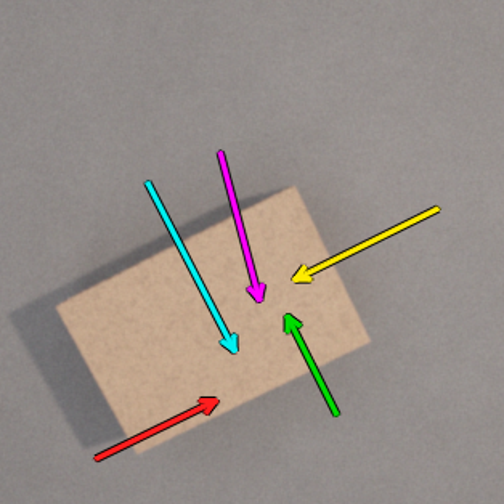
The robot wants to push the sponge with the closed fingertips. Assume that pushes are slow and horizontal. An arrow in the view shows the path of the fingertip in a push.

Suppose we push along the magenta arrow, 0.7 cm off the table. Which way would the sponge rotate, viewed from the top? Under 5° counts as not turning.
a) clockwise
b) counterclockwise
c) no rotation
a

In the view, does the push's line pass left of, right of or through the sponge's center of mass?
Right of it

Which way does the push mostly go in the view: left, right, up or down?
down
